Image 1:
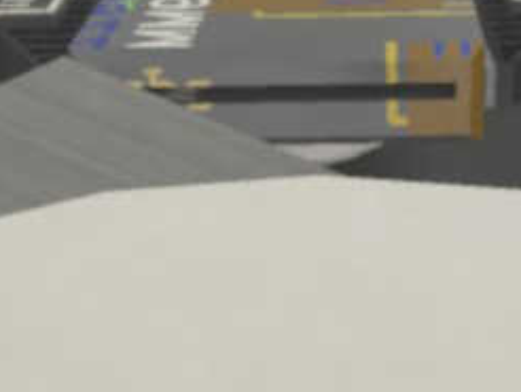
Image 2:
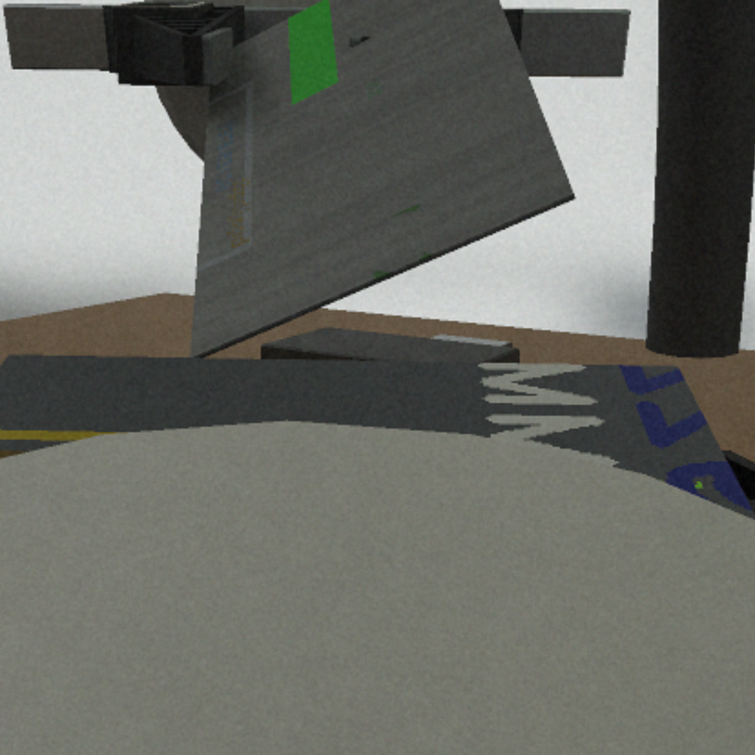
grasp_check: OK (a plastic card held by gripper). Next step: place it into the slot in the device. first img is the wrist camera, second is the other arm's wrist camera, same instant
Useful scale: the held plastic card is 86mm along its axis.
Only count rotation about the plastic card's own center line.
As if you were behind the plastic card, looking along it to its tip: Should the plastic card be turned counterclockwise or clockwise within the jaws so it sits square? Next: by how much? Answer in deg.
Counterclockwise, 25°
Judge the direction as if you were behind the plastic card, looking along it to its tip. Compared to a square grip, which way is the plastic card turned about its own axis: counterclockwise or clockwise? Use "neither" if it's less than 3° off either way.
Clockwise
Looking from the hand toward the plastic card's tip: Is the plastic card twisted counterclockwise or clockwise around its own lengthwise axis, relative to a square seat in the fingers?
Clockwise
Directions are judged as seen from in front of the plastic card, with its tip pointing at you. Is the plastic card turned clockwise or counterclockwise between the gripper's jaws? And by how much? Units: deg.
Counterclockwise, 25°
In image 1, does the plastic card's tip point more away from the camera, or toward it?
Away
